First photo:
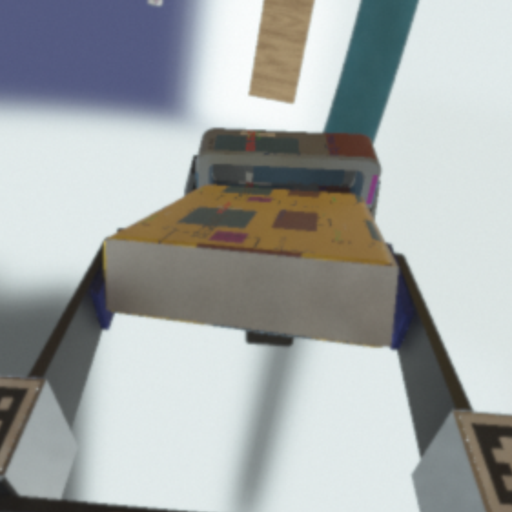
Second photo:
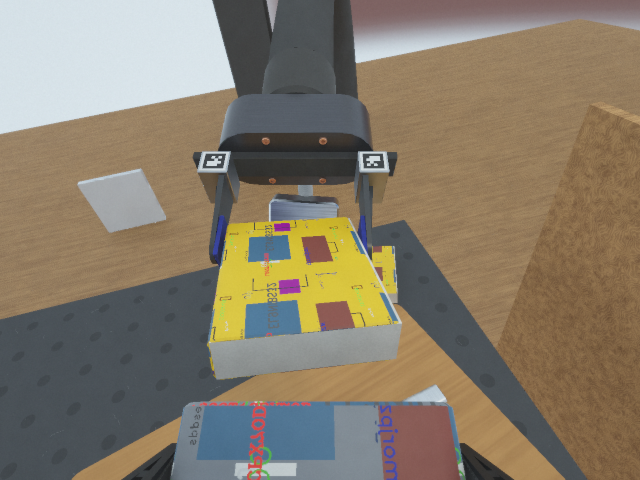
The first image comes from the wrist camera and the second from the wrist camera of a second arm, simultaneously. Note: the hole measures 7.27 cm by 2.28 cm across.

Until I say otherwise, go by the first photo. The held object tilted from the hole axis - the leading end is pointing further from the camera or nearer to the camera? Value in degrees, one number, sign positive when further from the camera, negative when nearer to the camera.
29
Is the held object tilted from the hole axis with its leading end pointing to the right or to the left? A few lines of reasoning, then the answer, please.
Leading end at (277,212)
50 mm back along its center line: (261,244)
If it were straight, that would be at (279,305)
The difference has a component of 15.1 px to the left
At about 2.96 px/mm, that's 15.1 / 2.96 = 5.1 mm
Its rear end leans asin(5.1 / 50) = 6° that way, so its leading end points to the right
Answer: right
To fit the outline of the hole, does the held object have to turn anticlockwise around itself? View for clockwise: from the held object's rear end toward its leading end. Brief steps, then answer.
Across its leading end, its midline runs from (201,206) to (360,218)
Matched to the hole, that would run from (201,203) to (359,222)
So it's rolled about 3° anticlockwise
Answer: no
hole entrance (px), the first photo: (284,186)
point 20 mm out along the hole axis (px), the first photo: (285,214)
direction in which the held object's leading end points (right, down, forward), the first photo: [0.21, -0.14, 0.97]
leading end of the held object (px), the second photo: (307,351)
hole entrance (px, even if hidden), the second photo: (316,407)
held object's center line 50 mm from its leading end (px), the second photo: (295,274)
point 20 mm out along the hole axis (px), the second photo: (317,349)
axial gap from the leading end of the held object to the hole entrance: 19.1 mm
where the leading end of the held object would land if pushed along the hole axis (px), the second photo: (306,407)
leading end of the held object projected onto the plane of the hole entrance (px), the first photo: (277,186)
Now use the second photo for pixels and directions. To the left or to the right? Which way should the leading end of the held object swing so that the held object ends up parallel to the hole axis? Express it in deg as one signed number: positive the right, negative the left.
-8
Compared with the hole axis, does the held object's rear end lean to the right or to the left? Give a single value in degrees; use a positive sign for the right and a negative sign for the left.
-8
